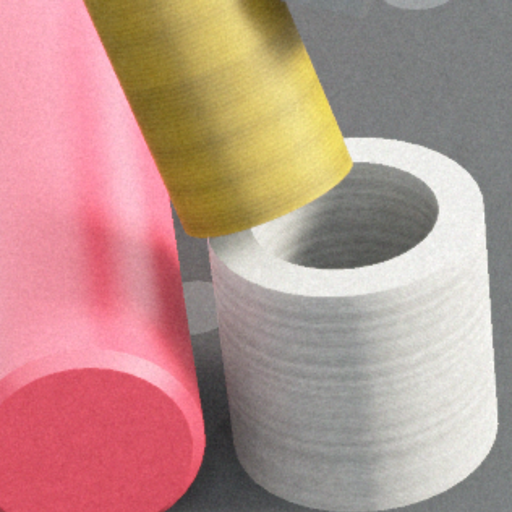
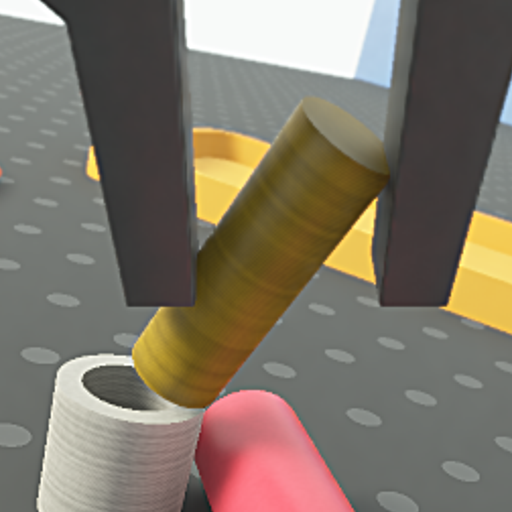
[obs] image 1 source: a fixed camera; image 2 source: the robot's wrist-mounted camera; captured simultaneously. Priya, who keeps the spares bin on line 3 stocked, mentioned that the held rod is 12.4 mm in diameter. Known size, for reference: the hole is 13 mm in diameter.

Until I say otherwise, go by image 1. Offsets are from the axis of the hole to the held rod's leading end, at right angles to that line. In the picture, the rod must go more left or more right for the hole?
More right

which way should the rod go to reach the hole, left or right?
right

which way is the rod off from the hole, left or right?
left

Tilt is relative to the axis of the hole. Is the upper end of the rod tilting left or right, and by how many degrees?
Left, 17 degrees

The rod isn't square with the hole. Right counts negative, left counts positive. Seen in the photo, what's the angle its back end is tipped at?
17°

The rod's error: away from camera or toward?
Toward the camera.

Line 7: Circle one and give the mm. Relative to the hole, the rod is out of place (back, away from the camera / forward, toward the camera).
Forward, toward the camera, 0.6 mm

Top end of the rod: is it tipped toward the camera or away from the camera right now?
away

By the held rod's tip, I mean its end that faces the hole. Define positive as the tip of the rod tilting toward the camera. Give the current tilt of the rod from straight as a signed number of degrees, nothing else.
18

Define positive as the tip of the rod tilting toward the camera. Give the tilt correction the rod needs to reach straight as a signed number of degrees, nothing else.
-18
